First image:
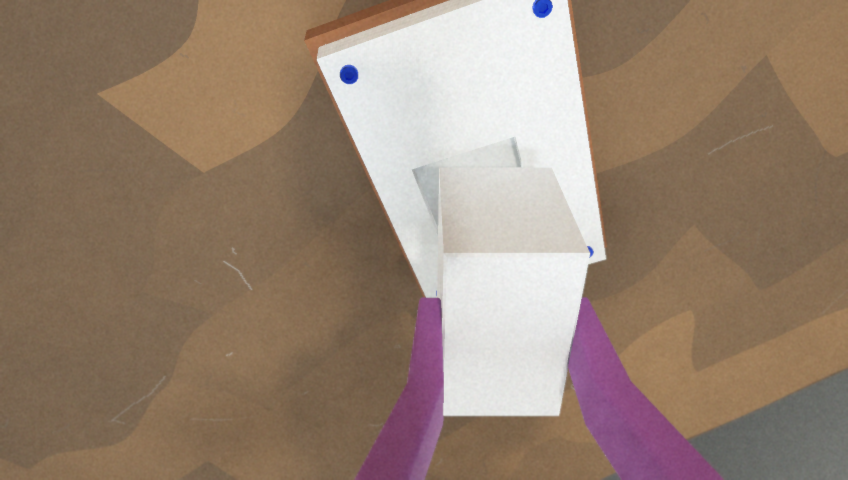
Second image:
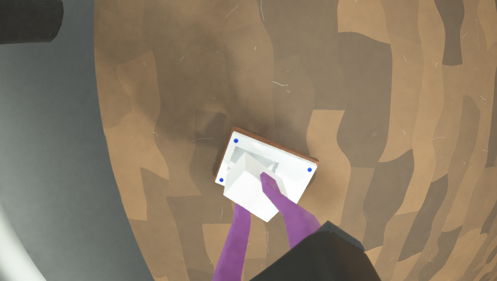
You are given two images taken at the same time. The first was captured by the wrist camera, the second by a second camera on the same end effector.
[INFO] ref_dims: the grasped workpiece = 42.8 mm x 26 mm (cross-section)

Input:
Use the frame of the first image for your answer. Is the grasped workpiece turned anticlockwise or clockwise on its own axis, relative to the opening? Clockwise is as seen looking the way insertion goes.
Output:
clockwise
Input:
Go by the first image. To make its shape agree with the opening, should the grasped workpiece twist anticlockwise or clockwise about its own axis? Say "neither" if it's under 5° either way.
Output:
anticlockwise
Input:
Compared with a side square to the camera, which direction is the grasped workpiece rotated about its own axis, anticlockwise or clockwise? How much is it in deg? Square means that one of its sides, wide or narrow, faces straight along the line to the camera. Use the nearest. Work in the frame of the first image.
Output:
clockwise, 12°
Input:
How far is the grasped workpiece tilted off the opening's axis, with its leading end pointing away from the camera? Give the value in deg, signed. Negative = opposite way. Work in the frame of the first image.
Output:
8
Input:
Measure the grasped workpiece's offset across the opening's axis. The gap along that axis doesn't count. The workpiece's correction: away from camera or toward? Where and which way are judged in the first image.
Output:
Away from the camera.
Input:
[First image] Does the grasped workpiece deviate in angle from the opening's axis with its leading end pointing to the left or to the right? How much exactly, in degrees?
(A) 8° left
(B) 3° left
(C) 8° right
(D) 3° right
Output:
D
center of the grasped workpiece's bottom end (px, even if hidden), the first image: [489, 243]
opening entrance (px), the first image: [483, 218]
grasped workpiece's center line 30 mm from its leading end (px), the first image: [503, 322]
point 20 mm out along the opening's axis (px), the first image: [496, 265]
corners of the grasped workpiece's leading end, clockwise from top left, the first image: [441, 168], [548, 168], [530, 307], [438, 307]
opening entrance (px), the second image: [252, 167]
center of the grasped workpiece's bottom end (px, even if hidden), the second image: [254, 176]
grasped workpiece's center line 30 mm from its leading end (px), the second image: [256, 193]
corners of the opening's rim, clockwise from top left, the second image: [235, 145], [279, 163], [268, 186], [226, 170]
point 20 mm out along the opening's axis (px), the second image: [249, 176]
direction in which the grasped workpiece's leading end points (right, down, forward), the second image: [-0.02, -0.31, 0.95]
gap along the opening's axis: 16.1 mm
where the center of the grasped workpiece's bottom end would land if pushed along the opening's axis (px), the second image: [256, 168]
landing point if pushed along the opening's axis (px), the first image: [479, 206]
